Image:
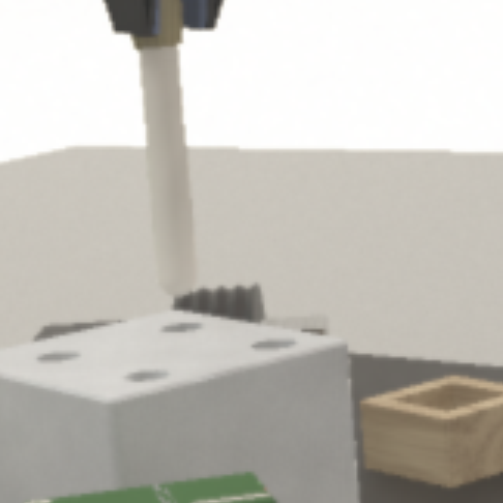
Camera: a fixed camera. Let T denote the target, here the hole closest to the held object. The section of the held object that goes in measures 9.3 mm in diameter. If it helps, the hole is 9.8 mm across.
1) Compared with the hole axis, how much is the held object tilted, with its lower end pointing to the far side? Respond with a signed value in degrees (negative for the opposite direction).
-4

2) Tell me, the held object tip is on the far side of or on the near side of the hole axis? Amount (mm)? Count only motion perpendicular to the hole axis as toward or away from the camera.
Unclear from this view: probably between 10 mm to the near side and 5 mm to the far side. A closer look or another angle would help.

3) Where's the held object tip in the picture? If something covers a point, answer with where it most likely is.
(178, 296)

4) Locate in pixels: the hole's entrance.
(181, 327)

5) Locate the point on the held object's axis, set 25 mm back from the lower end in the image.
(169, 184)

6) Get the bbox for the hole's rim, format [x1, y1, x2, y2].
[160, 322, 203, 332]

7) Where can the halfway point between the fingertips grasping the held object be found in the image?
(164, 31)

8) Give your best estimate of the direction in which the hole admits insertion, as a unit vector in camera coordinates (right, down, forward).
[0.10, 0.97, 0.23]

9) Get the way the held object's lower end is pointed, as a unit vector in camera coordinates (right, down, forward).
[0.09, 0.98, 0.17]

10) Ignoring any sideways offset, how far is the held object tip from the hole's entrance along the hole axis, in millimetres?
8 mm

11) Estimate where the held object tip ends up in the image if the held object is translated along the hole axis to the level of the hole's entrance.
(182, 329)

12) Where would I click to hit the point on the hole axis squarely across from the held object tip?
(178, 294)

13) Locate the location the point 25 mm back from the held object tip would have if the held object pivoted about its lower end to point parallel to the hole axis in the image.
(168, 185)
